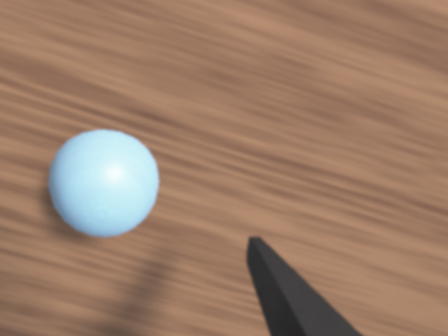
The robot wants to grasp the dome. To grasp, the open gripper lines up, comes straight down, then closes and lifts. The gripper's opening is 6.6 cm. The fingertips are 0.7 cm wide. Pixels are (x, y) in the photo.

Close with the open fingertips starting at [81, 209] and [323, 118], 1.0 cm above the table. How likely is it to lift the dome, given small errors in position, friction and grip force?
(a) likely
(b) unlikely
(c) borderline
b
